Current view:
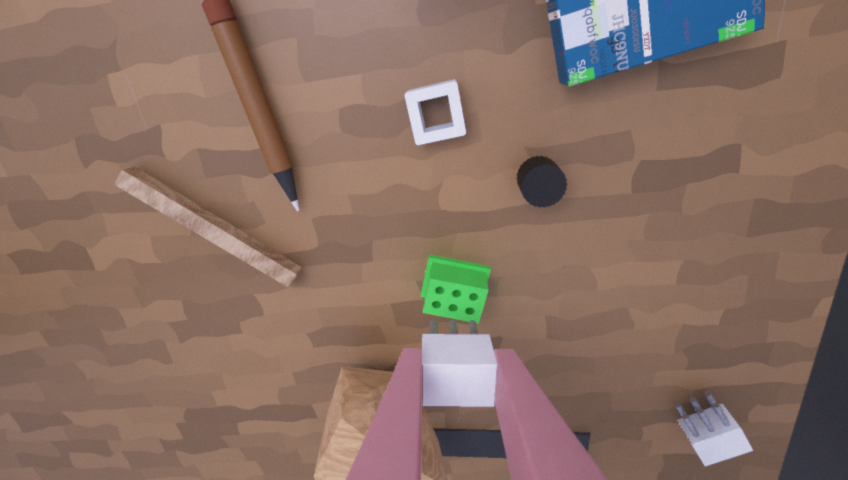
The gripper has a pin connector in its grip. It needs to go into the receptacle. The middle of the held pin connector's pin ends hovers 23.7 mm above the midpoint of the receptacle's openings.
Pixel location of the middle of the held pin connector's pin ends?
(452, 331)

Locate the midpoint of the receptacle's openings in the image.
(454, 301)

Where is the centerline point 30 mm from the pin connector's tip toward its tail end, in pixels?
(457, 377)

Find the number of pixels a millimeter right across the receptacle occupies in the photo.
2.2

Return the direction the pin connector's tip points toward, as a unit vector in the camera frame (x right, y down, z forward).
[0.02, -0.32, 0.95]

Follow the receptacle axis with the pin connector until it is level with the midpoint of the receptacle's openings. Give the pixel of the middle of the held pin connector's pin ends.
(452, 300)

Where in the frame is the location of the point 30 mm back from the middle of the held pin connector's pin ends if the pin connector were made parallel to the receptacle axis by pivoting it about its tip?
(452, 383)

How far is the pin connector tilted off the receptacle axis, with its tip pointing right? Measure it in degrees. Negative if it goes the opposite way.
-4

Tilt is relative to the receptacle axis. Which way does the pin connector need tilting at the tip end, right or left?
Right

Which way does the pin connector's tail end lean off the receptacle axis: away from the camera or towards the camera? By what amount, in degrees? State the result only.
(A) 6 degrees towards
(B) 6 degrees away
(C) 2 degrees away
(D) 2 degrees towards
A

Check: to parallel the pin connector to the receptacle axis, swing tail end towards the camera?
No

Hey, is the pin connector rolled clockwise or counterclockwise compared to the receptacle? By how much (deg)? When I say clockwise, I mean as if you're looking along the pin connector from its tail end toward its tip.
Counterclockwise, 10 degrees
